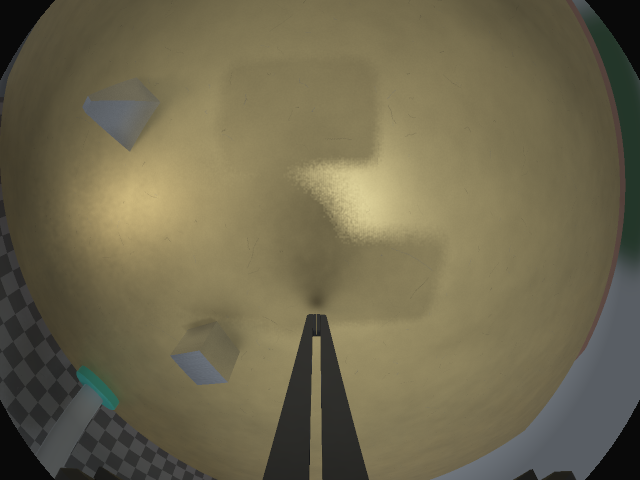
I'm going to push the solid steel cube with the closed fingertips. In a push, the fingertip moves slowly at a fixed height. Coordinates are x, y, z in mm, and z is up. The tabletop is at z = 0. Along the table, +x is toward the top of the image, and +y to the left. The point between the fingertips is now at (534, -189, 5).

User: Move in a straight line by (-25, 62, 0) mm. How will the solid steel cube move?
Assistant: It slides along with almost no turn.

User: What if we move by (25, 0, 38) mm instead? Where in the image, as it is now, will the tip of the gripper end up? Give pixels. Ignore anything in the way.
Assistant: (315, 323)
